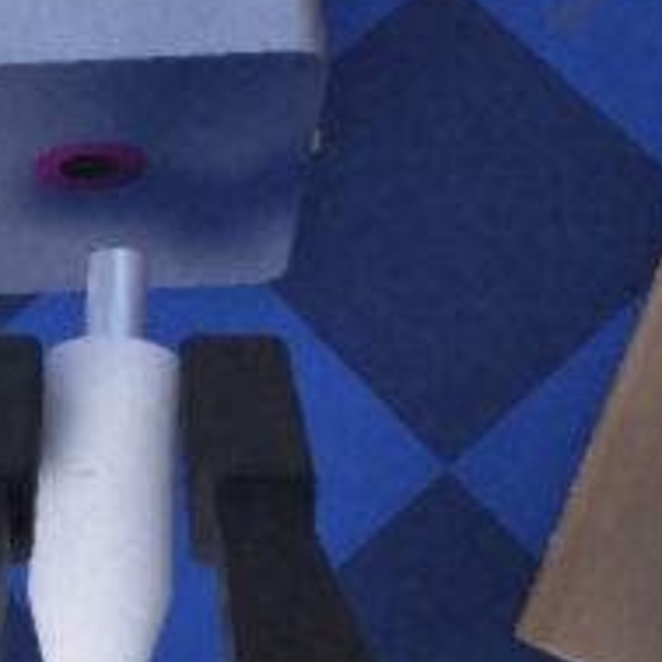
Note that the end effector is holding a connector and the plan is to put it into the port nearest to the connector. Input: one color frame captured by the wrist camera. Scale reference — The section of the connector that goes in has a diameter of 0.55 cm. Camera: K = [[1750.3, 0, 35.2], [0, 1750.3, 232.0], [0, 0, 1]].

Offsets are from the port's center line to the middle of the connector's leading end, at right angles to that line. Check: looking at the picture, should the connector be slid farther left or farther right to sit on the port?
Farther left
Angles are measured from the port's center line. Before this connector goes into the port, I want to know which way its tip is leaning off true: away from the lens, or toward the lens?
Away from the lens
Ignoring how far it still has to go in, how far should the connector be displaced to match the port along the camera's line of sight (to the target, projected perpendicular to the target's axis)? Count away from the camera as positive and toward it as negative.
+6.8 mm
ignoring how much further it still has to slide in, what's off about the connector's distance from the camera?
it's too close
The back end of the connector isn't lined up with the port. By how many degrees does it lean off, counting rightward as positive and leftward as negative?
-5°
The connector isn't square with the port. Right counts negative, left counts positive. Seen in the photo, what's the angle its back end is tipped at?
5°
